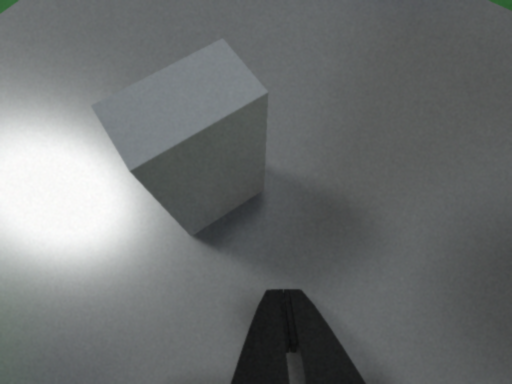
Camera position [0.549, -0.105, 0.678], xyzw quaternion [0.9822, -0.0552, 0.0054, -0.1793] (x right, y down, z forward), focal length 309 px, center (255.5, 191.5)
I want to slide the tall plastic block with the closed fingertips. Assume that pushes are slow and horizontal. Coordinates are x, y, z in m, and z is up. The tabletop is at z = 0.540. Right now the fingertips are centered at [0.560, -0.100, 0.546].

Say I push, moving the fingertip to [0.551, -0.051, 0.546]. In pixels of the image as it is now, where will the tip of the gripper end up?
[249, 183]

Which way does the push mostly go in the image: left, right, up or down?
up

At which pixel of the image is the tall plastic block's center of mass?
[203, 160]

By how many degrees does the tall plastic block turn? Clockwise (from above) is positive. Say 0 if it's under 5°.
-20

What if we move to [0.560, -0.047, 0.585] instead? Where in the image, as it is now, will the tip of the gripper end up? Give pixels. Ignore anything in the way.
[269, 127]
